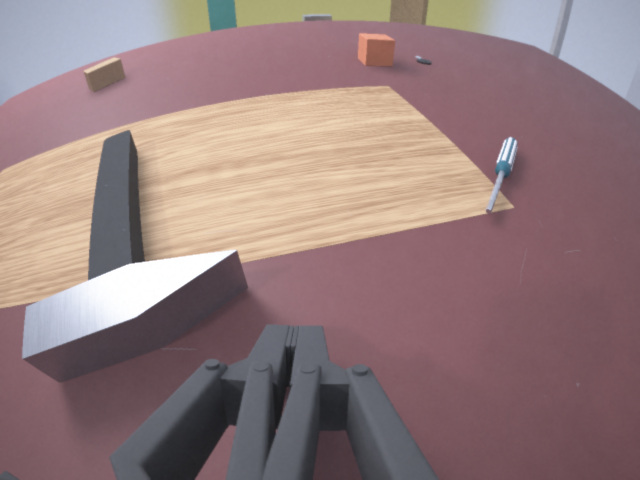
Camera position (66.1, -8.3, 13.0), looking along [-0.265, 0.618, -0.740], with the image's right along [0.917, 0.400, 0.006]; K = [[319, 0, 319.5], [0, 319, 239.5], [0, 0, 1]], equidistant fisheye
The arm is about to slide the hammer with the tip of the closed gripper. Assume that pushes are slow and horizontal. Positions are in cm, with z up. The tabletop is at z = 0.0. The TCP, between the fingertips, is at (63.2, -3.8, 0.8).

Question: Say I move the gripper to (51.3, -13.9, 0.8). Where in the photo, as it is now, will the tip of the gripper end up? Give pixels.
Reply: (10, 388)

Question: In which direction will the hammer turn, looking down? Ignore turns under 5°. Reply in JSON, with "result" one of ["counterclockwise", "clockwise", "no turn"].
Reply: {"result": "no turn"}

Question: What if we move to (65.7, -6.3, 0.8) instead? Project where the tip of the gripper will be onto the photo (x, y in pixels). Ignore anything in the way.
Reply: (328, 425)
